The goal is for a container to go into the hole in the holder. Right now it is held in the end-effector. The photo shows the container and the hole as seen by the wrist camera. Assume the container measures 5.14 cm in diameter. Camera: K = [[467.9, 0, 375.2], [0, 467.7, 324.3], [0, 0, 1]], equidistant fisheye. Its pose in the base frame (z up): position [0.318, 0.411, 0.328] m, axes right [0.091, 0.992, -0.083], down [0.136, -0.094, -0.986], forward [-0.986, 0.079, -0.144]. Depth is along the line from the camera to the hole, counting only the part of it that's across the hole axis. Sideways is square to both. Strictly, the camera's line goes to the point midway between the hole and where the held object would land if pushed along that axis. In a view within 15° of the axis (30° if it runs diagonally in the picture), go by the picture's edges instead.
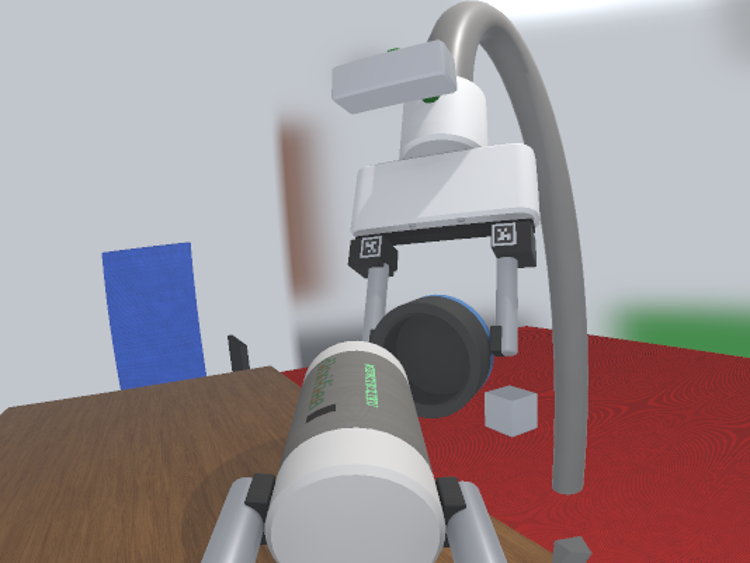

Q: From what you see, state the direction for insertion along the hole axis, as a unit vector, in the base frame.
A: [-0.82, 0.58, 0.05]
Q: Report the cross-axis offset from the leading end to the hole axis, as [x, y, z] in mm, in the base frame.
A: [4.5, 6.6, -3.2]
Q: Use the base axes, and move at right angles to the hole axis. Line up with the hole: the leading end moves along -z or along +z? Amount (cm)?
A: -z, 0.3 cm
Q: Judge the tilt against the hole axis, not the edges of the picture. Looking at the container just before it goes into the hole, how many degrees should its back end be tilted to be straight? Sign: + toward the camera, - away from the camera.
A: -25°
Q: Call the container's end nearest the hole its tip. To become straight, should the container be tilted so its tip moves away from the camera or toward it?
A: It should be tilted so its tip moves toward the camera.
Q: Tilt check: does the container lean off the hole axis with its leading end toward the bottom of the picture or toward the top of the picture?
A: up
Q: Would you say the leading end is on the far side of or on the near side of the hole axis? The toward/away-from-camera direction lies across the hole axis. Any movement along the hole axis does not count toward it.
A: far side
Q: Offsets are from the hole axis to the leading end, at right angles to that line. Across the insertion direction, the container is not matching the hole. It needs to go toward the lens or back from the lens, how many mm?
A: Toward the lens, 5 mm.
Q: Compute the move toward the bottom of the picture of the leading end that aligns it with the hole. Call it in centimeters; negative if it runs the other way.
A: 0.7
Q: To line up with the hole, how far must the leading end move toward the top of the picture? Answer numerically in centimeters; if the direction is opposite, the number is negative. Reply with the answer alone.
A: -0.7
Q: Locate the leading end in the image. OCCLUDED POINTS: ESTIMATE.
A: (355, 389)
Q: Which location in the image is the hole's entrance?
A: (422, 362)
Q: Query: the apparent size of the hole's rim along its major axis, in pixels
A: 94 px
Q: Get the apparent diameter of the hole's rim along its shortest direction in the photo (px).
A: 82 px
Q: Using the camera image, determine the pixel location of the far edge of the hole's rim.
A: (389, 383)
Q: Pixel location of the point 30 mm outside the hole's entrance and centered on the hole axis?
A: (399, 378)
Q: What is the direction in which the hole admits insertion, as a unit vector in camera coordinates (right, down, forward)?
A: [0.49, -0.21, 0.84]
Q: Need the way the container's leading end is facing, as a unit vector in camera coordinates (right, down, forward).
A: [-0.04, -0.26, 0.96]
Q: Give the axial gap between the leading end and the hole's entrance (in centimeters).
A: 6.0 cm
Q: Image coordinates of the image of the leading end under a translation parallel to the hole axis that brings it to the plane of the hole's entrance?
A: (409, 356)
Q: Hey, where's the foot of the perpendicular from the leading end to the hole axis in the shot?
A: (370, 397)
